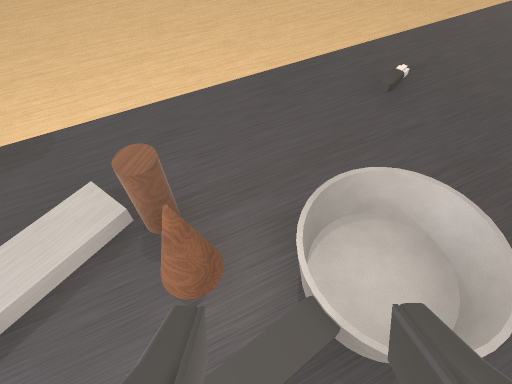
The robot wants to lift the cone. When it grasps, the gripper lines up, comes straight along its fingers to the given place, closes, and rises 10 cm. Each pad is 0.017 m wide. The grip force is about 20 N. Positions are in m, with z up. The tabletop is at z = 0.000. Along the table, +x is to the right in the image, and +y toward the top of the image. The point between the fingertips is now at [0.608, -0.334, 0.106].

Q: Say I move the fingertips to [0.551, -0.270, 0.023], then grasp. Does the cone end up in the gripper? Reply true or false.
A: true
